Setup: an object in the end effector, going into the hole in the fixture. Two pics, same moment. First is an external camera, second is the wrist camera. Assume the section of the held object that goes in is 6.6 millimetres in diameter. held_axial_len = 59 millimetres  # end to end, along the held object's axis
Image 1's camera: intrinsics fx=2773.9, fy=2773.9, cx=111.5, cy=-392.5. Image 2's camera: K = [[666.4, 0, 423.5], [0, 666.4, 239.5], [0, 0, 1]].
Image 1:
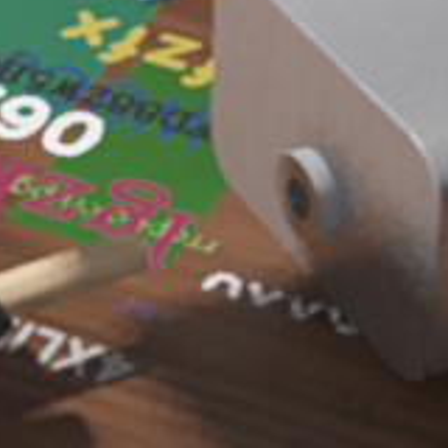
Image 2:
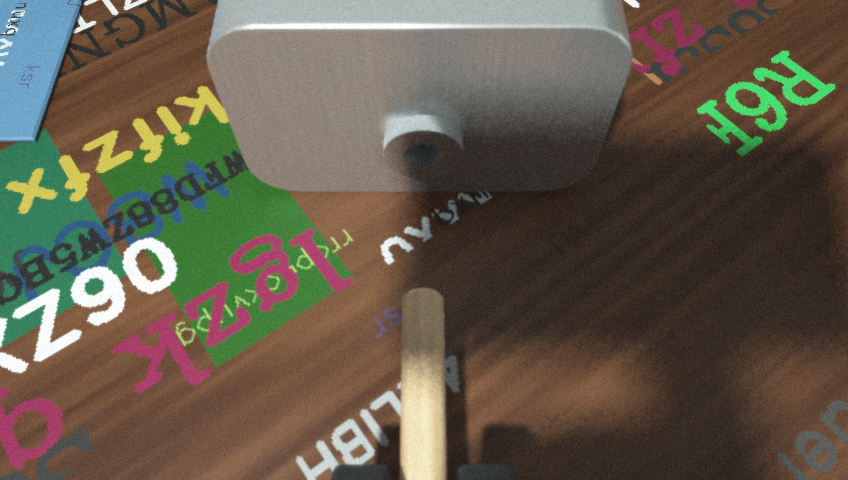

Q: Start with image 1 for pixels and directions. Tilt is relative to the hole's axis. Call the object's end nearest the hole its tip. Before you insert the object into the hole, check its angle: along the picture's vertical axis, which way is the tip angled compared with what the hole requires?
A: Up
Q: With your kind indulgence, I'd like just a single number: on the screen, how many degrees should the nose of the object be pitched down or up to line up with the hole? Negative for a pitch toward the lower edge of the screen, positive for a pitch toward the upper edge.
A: -2°
